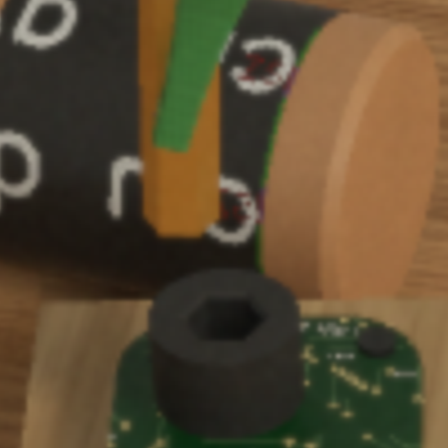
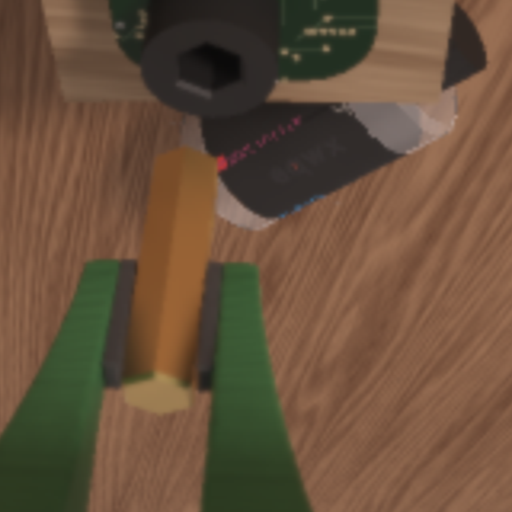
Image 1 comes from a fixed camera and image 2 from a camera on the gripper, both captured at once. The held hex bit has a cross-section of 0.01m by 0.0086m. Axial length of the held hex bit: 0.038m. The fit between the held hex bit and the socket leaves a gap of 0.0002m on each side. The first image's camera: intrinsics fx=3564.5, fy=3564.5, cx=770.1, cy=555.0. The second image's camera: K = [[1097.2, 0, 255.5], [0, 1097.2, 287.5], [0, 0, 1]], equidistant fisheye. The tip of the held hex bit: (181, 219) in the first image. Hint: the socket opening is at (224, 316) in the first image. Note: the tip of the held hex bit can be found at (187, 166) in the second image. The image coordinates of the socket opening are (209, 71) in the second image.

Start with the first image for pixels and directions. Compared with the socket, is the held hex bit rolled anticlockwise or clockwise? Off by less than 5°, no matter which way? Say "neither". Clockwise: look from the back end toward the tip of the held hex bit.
neither
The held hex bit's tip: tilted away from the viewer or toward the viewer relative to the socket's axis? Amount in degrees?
1° toward
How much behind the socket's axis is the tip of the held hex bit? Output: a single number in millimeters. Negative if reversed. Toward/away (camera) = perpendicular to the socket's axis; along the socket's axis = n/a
2.9
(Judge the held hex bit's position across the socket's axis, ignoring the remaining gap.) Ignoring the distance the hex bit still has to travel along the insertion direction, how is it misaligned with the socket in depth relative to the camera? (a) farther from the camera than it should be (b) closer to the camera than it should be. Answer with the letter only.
a
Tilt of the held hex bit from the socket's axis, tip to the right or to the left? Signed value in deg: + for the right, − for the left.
-3
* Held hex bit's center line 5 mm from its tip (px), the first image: (181, 188)
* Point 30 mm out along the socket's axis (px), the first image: (210, 132)
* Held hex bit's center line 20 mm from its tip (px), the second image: (172, 280)
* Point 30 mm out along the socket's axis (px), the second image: (195, 237)
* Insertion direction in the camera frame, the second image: [0.03, -0.84, 0.55]
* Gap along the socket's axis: 14.2 mm
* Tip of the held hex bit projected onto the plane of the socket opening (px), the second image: (194, 93)
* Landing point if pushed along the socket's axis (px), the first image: (188, 304)
